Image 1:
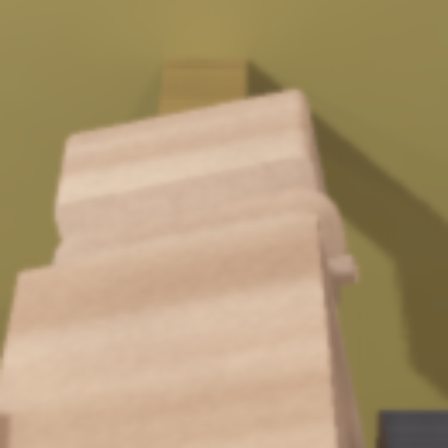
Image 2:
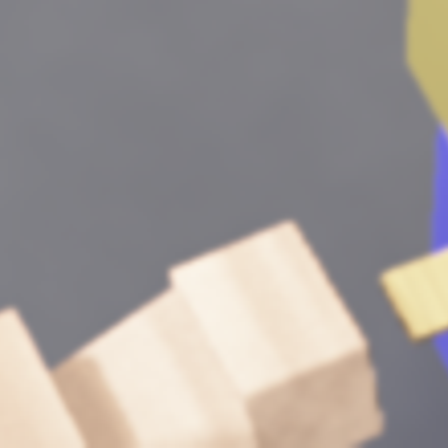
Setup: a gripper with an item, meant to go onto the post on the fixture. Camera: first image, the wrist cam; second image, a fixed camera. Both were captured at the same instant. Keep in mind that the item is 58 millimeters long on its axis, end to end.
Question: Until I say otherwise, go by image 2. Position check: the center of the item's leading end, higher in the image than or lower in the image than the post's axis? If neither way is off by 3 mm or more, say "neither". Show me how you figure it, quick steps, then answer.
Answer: Leading end at (337, 325), post at (395, 311)
Gap along the axis ≈ 6.1 mm
Pushed straight on, it lands at (396, 303)
Its miss has a component of 7.3 px toward the top of the picture
Scale that way ≈ 10.64 px/mm
Offset = 7.3 / 10.64 = 0.7 mm
Answer: neither
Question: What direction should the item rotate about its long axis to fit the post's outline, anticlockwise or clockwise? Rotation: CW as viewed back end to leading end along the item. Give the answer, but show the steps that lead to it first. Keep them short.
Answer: Across its leading end, its midline runs from (299, 262) to (376, 390)
Matched to the post, that would run from (297, 249) to (378, 404)
So it's rolled about 13° anticlockwise
Answer: Clockwise
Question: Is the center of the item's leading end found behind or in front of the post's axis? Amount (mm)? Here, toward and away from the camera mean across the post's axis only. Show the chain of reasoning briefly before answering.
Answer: Image 2: leading end at (337, 325), post at (395, 311)
Image 1: leading end at (200, 184), post at (200, 174)
Let g be the gap along the axis, d the offset away from image 2's camera, and s the offset downward in image 2
s ≈ -0.7 mm
In image 2 it looks 5.6 mm out along the axis: 0.97 g + 0.24 d = 5.6
In image 1 it looks 0.8 mm out along the axis: 0.36 g + 0.83 d + 0.44 s = 0.8
Solving: g = 6.1 mm, d = -1.3 mm
Answer: In front, 1.3 mm
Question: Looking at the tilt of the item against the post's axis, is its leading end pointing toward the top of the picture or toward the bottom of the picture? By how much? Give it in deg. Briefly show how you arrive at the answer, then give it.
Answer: Leading end at (337, 325)
20 mm back along its center line: (141, 409)
If it were straight, that would be at (140, 401)
The difference has a component of 7.3 px toward the bottom of the picture
At about 10.88 px/mm, that's 7.3 / 10.88 = 0.7 mm
Its back end leans asin(0.7 / 20) = 2° that way, so its leading end points toward the top of the picture
Answer: Up, 2 degrees
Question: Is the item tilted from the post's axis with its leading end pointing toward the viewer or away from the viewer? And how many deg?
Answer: Toward, 3 degrees
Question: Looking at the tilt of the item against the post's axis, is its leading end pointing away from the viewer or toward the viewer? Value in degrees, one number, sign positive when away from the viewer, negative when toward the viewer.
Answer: -3
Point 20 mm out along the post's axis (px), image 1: (196, 275)
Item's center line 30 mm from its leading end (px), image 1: (195, 379)
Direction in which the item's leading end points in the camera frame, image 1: [0.02, -0.51, 0.86]
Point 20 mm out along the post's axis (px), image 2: (201, 386)
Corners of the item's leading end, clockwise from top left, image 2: (290, 217), (368, 345), (385, 435), (308, 307)
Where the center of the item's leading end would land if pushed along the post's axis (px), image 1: (201, 156)
